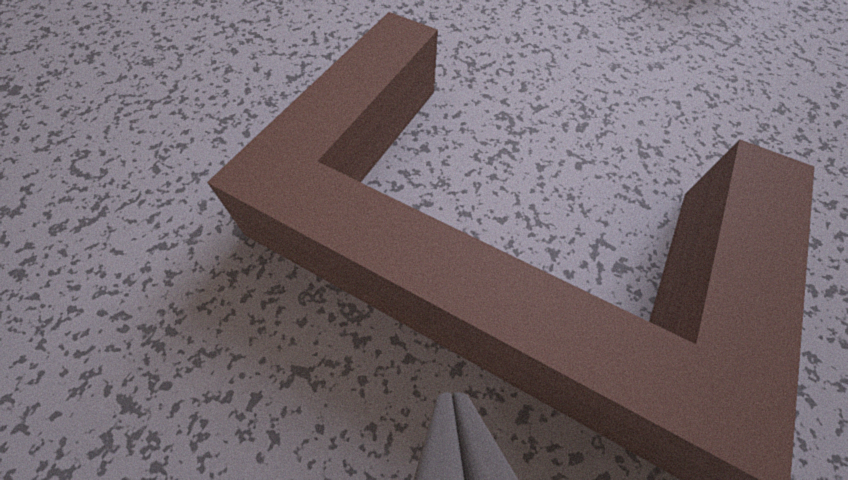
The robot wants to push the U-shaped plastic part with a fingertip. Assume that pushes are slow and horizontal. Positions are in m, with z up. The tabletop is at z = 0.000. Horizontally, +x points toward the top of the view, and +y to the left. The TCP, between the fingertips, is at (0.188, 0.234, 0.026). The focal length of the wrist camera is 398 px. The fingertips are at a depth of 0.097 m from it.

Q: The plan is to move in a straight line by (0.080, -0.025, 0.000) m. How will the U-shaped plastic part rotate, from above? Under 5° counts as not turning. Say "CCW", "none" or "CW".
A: none
